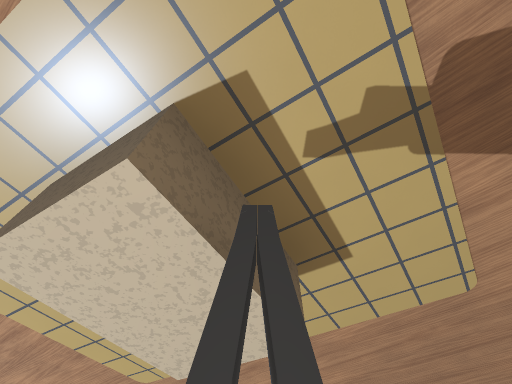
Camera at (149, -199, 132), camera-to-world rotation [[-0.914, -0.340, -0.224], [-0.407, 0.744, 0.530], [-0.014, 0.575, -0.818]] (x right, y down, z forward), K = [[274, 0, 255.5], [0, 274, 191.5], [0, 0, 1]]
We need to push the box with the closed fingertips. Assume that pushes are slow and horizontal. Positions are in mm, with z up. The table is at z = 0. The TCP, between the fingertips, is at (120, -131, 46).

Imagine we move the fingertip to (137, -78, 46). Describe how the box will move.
It slides along with almost no turn.

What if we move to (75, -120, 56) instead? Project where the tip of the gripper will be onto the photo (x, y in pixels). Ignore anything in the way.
(340, 282)

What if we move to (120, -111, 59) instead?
(236, 271)
